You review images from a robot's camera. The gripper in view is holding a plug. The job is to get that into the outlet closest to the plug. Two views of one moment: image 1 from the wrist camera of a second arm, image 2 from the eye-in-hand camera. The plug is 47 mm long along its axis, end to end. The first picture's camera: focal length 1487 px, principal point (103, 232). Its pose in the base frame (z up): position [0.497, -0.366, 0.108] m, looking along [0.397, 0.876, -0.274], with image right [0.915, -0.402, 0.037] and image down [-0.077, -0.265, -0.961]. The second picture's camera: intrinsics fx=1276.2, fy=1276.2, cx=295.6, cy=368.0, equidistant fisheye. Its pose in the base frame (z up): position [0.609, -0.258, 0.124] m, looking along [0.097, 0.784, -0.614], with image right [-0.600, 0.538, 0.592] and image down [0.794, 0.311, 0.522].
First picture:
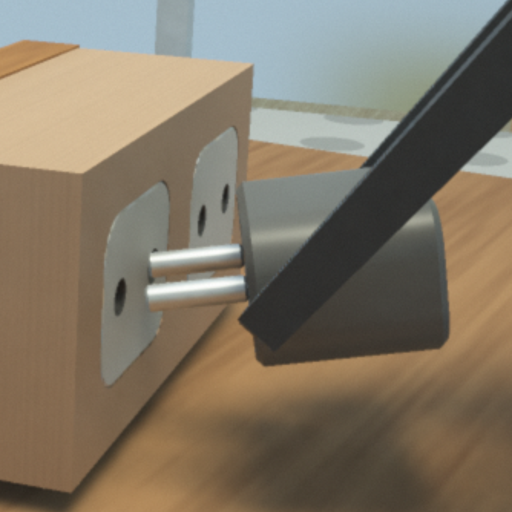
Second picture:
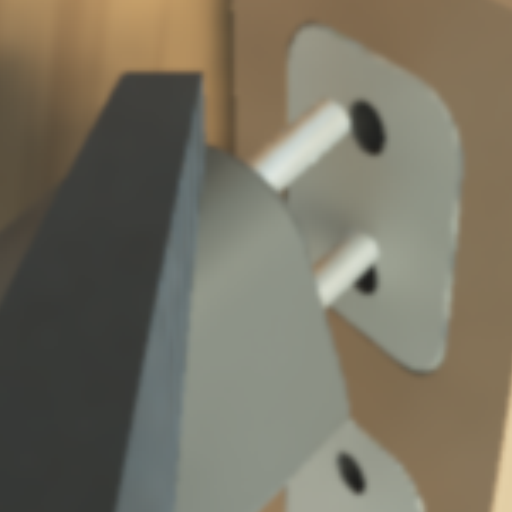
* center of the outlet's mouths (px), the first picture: (137, 281)
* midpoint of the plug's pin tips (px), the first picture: (147, 281)
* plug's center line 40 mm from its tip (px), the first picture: (388, 255)
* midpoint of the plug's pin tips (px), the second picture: (352, 180)
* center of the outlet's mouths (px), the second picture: (363, 201)
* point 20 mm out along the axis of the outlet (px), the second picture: (214, 261)
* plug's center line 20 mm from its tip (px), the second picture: (224, 296)
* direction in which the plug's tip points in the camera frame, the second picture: [0.67, -0.65, 0.36]
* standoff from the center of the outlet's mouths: 3 mm
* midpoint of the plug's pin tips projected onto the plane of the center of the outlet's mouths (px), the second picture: (375, 171)
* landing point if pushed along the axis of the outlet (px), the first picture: (129, 279)
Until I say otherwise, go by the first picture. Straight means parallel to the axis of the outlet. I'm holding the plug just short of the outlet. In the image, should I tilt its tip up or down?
Up
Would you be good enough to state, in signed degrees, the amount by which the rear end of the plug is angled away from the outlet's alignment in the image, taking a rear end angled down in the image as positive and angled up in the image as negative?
-14°
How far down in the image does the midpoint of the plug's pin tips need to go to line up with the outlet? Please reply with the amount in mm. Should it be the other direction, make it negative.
0
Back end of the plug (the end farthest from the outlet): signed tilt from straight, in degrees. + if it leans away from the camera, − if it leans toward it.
12°
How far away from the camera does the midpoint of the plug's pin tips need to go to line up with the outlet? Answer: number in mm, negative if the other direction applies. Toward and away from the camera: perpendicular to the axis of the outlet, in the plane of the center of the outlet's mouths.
5
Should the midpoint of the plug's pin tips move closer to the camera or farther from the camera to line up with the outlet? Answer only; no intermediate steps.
farther
